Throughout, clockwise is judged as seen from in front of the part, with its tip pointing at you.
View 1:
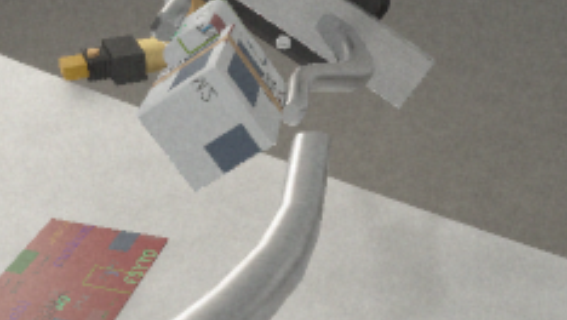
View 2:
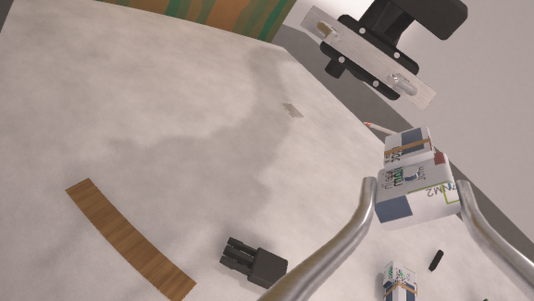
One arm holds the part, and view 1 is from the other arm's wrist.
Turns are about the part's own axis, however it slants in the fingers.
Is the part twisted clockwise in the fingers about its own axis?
yes
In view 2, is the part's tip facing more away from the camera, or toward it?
away
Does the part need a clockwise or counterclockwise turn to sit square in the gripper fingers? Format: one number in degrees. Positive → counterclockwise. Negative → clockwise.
21
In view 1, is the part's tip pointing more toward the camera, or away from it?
toward
